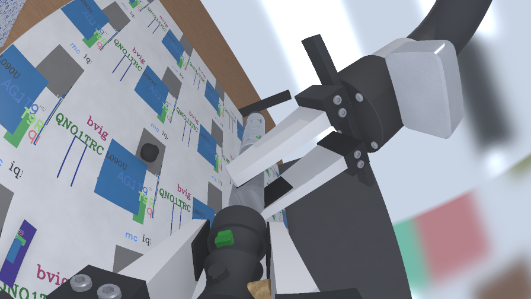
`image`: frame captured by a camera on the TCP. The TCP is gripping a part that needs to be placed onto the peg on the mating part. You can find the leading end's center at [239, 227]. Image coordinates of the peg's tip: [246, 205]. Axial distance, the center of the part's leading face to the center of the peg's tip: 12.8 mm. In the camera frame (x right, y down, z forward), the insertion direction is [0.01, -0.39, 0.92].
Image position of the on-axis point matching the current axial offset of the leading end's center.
[244, 220]
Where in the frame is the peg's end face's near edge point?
[248, 190]
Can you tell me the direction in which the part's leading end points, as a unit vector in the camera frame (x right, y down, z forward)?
[0.01, -0.29, 0.96]
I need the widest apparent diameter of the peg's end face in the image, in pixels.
36 px
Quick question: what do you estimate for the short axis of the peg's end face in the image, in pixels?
28 px
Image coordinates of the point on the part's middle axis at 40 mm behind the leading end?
[230, 291]
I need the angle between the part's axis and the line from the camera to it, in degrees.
37°
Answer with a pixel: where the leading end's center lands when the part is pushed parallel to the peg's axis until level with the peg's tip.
[241, 211]
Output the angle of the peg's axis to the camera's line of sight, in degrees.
37°
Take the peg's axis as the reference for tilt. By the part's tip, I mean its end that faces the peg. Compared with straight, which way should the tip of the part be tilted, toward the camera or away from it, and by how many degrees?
Toward the camera, 6°
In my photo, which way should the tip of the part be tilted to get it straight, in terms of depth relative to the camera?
Toward the camera
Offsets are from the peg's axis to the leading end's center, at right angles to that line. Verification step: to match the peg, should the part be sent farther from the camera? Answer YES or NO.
NO
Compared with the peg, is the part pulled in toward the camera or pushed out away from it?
Pushed out
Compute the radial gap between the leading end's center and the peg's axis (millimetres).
5.4 mm
